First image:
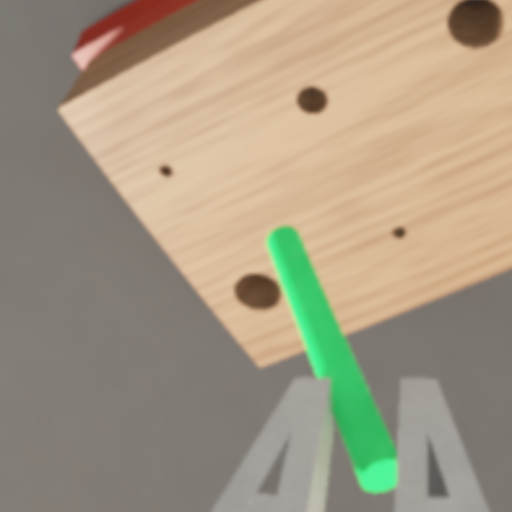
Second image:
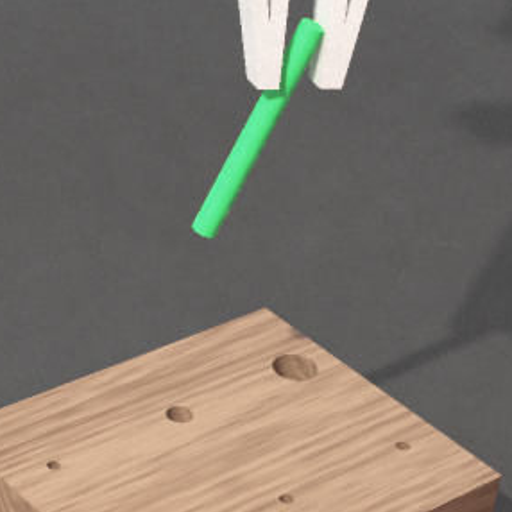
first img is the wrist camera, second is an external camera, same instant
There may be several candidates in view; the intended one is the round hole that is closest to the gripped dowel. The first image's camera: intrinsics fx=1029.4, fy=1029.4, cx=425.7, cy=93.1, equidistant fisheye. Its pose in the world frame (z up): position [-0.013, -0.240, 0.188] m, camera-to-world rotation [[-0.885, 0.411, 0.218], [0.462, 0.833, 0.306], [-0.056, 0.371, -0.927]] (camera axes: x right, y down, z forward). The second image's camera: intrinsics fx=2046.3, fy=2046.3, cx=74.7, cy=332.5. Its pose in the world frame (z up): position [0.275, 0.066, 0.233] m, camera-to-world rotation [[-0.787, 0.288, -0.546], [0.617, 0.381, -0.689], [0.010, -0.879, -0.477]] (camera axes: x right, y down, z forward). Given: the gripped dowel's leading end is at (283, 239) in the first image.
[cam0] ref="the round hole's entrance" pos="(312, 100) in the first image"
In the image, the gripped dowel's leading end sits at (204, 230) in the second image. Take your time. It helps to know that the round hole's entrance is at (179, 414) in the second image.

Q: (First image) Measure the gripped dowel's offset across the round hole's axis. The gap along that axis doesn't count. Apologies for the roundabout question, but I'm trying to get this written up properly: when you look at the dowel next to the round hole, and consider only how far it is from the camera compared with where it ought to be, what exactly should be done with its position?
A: Move it farther from the camera
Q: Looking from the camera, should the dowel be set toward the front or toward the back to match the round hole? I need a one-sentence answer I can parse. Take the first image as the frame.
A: It should be set toward the back.
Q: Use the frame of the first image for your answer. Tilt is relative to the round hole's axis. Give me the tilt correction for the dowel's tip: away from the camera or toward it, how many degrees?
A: Toward the camera, 5°
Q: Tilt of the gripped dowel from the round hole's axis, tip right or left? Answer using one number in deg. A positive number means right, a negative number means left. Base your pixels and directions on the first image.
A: -19
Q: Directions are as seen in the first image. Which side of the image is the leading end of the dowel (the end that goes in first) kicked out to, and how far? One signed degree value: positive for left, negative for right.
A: 19°
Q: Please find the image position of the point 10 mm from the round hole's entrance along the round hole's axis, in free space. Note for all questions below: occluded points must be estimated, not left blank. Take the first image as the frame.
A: (306, 129)
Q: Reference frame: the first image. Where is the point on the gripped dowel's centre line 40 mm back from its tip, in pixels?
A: (369, 445)
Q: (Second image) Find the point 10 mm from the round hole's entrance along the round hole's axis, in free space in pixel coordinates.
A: (185, 373)
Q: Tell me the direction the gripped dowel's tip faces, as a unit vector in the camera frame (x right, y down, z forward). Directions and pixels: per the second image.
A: [-0.41, 0.79, 0.46]
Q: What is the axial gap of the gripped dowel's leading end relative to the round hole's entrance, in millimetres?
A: 41.9 mm
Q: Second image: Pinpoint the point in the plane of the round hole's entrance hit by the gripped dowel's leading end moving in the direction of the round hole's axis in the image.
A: (179, 411)
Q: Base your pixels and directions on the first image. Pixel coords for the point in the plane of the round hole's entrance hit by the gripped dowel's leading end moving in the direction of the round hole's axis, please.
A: (312, 95)
